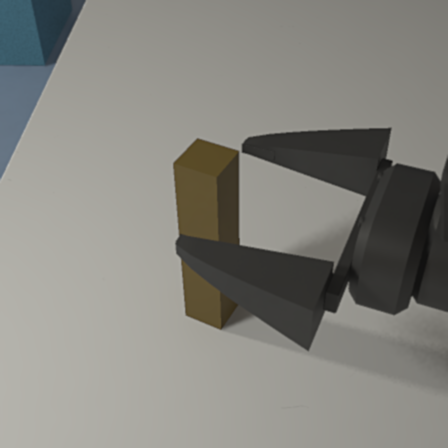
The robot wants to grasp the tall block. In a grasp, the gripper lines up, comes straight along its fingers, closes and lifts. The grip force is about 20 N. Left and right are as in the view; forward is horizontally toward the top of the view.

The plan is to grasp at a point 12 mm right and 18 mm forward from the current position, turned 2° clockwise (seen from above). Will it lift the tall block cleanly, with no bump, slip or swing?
No.
